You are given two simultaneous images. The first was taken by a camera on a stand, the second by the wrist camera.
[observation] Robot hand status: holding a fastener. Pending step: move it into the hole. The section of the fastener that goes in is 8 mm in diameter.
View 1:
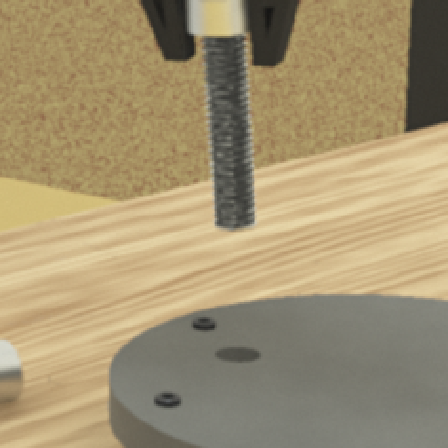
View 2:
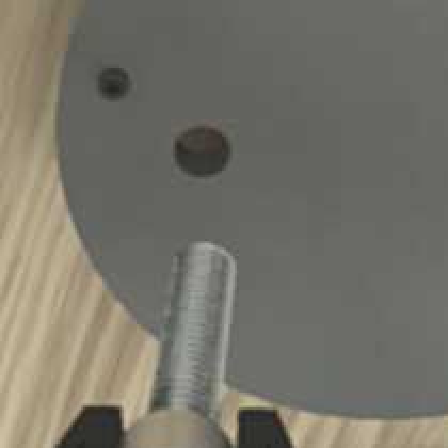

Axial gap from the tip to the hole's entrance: 25 mm
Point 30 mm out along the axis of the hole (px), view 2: (202, 268)
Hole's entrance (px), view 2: (202, 151)
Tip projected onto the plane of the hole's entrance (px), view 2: (204, 170)
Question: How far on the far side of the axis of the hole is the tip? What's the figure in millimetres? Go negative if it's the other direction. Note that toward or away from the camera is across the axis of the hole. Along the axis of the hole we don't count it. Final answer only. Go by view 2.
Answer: 3
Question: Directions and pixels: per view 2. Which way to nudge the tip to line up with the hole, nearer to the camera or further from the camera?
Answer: Nearer
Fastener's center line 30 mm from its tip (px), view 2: (181, 425)
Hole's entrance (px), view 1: (238, 354)
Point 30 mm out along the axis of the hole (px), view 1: (242, 195)
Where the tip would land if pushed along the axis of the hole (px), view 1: (232, 359)
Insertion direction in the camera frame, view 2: [0.02, -0.38, 0.93]
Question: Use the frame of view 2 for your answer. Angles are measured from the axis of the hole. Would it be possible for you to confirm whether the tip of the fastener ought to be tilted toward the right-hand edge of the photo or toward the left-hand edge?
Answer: It ought to be tilted toward the left-hand edge.
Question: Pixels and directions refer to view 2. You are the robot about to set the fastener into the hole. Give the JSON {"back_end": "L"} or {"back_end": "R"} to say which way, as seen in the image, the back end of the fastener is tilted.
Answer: {"back_end": "L"}
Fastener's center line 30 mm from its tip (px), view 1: (224, 58)
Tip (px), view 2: (204, 267)
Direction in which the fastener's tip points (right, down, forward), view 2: [0.10, -0.38, 0.92]
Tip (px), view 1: (235, 225)
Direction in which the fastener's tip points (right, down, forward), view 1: [0.02, 0.94, 0.35]
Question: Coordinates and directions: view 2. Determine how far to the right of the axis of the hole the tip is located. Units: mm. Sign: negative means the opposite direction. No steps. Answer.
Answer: 0
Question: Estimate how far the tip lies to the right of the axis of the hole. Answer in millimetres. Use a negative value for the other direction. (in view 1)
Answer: -1
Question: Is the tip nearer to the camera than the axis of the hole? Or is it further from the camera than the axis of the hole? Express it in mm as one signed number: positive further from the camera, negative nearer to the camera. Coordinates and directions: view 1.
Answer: -3
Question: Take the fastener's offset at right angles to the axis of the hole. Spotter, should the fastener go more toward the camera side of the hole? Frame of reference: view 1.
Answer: No
